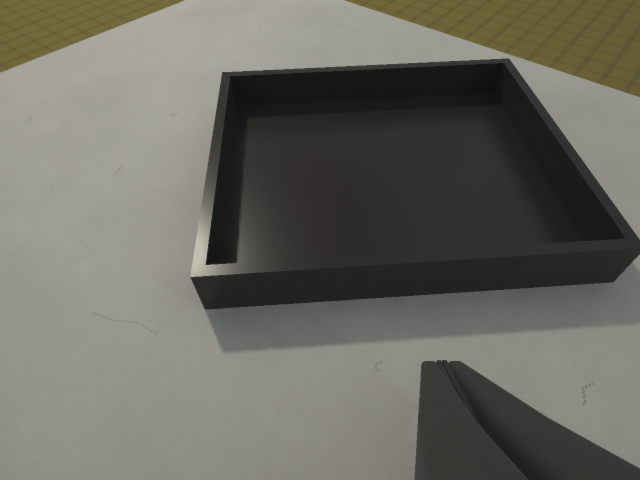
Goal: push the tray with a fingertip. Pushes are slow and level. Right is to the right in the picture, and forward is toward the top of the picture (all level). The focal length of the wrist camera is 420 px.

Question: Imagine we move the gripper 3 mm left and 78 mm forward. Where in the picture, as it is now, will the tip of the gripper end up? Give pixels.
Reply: (394, 180)

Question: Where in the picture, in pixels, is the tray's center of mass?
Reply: (384, 168)

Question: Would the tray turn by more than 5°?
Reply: No.
